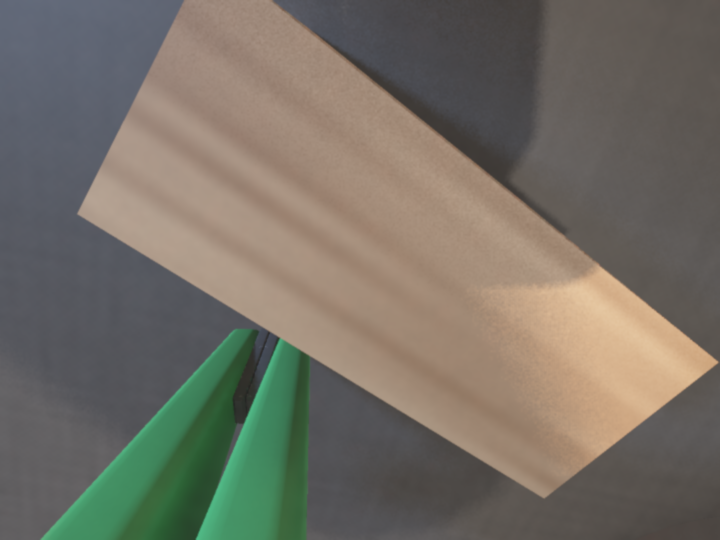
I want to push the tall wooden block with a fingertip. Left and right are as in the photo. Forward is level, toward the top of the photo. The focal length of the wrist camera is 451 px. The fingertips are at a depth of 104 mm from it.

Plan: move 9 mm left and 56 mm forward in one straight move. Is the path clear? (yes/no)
no

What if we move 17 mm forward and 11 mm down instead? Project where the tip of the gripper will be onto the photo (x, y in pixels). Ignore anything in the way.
[275, 254]

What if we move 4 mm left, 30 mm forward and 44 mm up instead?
[148, 324]
